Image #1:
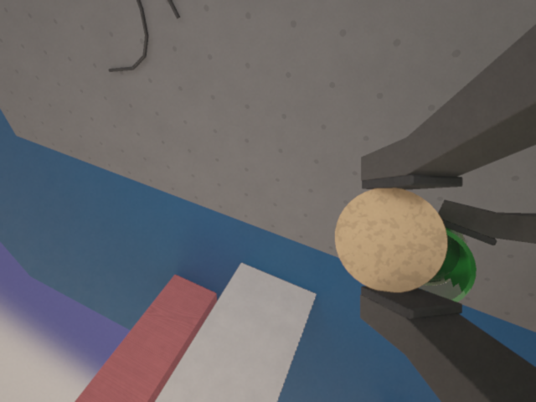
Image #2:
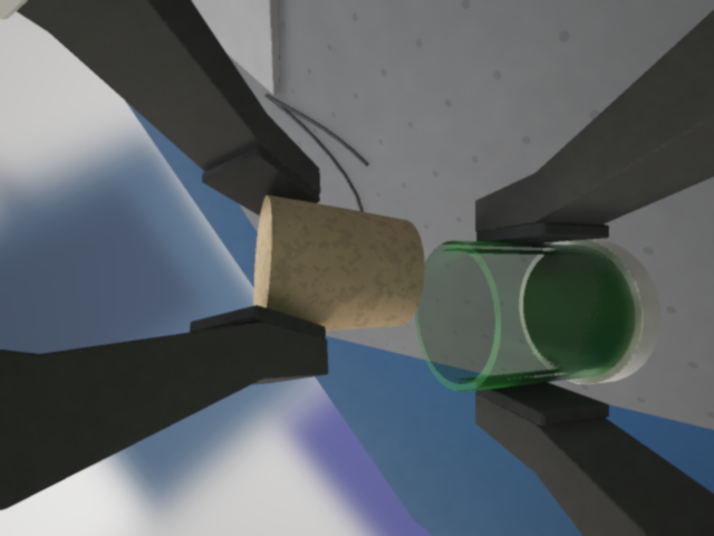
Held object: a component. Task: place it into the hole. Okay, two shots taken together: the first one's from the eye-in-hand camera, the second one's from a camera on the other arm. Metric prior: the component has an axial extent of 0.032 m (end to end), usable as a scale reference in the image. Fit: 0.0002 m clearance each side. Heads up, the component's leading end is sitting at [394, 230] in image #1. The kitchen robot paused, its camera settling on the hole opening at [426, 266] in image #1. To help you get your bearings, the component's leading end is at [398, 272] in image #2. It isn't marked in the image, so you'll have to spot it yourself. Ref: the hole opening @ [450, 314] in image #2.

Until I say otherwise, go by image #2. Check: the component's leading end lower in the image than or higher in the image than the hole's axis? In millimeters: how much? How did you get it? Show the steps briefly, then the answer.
Leading end at [398, 272], hole at [450, 314]
Gap along the axis ≈ 4.5 mm
Pushed straight in, it lands at [415, 272]
Its miss has a component of 42.6 px up in the image
Scale that way ≈ 4.46 px/mm
Offset = 42.6 / 4.46 = 9.6 mm
Answer: 9.6 mm higher

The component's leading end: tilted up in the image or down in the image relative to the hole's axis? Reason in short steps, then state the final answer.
Leading end at [398, 272]
30 mm back along its center line: [271, 264]
If it were straight, that would be at [271, 272]
The difference has a component of 7.7 px up in the image
At about 4.69 px/mm, that's 7.7 / 4.69 = 1.6 mm
Its rear end leans asin(1.6 / 30) = 3° that way, so its leading end points down in the image
Answer: Down

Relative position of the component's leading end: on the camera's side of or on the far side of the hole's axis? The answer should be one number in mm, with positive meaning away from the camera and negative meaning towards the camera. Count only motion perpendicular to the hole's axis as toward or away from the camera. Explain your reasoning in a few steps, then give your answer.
Image #2: leading end at [398, 272], hole at [450, 314]
Image #1: leading end at [394, 230], hole at [426, 266]
Let g be the gap along the axis, d the offset away from image #2's camera, and s the offset downward in image #2
s ≈ -9.6 mm
In image #2 it looks 11.4 mm out along the axis: 0.84 g + 0.55 d + 0.04 s = 11.4
In image #1 it looks -9.4 mm across the axis (right is positive): -0.92 d - 0.4 s = -9.4
Solving: g = 4.6 mm, d = 14.4 mm
Answer: 14.4
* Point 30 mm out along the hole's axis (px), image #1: [429, 292]
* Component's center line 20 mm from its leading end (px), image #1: [390, 235]
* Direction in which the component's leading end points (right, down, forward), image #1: [0.44, 0.01, 0.90]
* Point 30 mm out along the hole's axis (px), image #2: [309, 320]
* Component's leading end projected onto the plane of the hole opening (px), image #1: [395, 229]

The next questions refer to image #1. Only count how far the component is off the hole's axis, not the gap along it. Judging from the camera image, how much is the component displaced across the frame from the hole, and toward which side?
11.1 mm toward the left

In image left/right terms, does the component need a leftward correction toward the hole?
No
